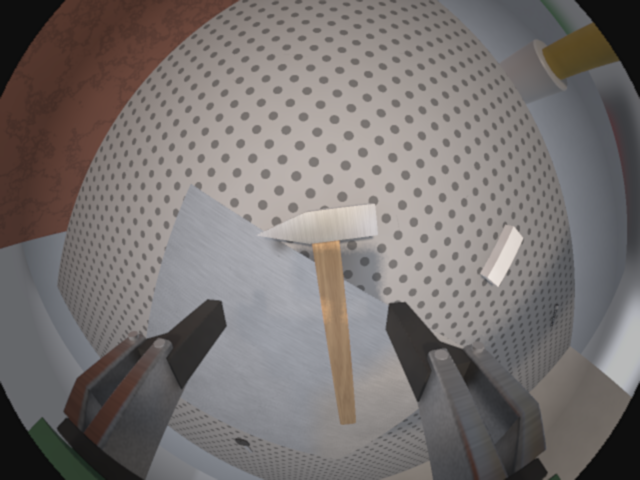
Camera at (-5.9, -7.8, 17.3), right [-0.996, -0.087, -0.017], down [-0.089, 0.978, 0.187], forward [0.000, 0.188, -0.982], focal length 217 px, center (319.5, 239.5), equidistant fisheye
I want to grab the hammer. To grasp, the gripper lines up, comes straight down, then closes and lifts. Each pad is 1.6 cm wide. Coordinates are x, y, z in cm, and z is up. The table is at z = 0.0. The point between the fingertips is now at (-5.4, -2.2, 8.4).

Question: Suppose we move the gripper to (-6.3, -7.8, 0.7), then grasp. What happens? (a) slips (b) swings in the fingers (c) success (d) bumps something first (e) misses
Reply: a

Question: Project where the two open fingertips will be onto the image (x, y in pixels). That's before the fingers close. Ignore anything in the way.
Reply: (276, 201) and (381, 200)

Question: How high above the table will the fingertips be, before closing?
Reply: 0.7 cm

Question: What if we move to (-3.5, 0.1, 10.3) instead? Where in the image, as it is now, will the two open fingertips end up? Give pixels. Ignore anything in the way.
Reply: (183, 360) and (344, 378)

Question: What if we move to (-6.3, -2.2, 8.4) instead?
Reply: (240, 317) and (403, 317)

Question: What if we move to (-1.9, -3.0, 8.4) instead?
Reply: (169, 288) and (315, 297)
